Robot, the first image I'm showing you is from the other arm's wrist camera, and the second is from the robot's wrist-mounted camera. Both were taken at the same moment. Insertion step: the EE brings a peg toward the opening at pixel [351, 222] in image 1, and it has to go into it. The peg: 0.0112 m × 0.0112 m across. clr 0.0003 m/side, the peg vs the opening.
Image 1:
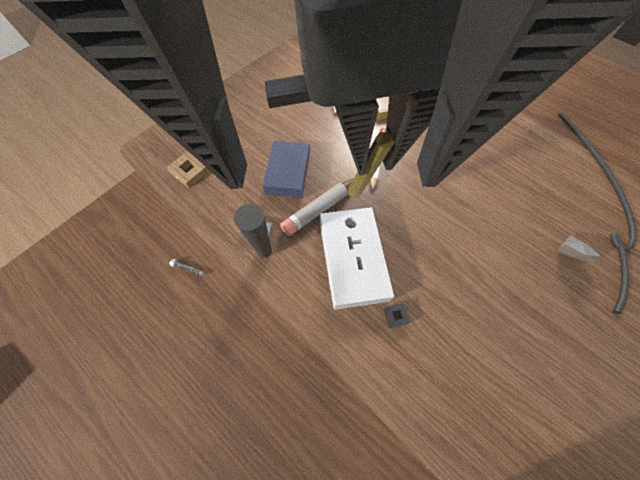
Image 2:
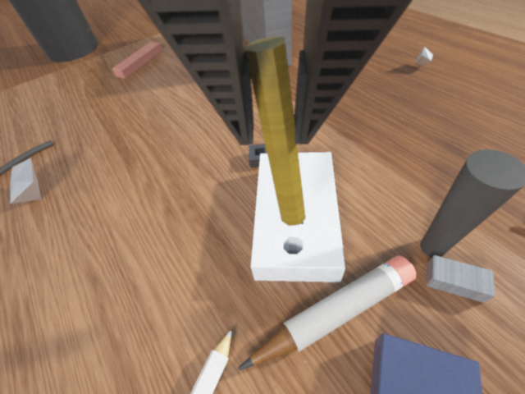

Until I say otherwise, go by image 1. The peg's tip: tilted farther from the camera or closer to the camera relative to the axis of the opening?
farther

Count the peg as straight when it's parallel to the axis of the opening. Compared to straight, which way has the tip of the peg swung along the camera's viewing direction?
Away from the camera

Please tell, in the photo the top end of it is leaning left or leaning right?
right

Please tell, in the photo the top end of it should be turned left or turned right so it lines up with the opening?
left

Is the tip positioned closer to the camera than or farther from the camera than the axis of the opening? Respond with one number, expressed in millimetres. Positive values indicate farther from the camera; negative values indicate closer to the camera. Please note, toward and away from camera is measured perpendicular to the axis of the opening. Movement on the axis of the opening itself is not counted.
7.0

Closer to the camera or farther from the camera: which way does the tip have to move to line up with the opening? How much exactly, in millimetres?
closer, 7.0 mm

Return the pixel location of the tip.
(354, 192)

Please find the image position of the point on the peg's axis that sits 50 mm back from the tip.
(372, 160)

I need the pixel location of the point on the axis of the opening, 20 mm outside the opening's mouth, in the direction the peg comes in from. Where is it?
(353, 212)

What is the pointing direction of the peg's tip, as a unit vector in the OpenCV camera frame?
[-0.14, 0.27, 0.95]

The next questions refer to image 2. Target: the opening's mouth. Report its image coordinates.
(292, 244)

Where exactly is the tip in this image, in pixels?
(293, 216)

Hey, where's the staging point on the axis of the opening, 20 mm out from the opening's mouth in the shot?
(292, 227)

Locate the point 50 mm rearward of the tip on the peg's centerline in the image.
(277, 118)

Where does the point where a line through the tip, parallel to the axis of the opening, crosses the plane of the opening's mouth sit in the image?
(293, 256)

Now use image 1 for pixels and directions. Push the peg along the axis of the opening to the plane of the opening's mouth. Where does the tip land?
(349, 215)
